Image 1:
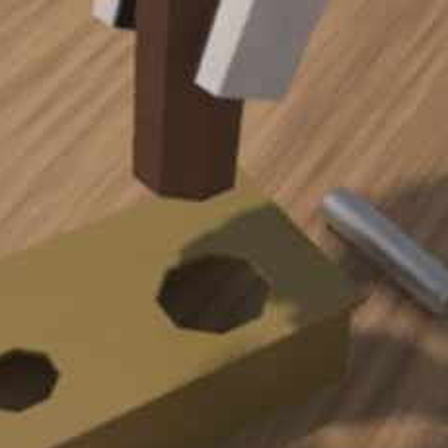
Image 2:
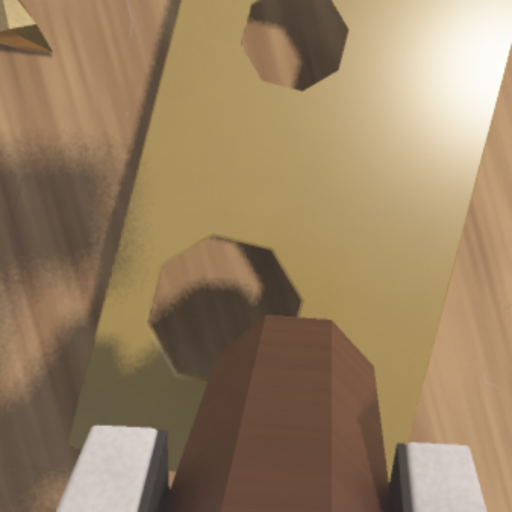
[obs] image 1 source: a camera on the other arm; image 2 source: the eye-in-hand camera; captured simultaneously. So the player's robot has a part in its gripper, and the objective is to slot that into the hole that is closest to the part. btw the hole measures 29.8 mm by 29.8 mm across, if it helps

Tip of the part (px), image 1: (185, 169)
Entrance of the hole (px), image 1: (213, 291)
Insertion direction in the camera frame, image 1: [-0.01, 0.59, 0.81]
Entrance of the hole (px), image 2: (224, 312)
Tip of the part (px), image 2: (293, 391)
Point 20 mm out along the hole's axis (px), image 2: (212, 339)
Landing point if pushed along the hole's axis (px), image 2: (295, 341)
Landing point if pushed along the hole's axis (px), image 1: (191, 254)

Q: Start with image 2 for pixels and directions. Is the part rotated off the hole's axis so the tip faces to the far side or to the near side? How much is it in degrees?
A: Near side, 8 degrees

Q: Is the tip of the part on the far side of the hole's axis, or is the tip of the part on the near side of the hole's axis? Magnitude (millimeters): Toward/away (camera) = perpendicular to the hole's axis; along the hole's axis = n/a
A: Far side, 2.9 mm

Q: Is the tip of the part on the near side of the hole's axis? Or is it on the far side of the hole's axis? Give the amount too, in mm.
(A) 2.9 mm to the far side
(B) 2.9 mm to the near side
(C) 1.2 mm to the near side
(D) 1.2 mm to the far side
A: A
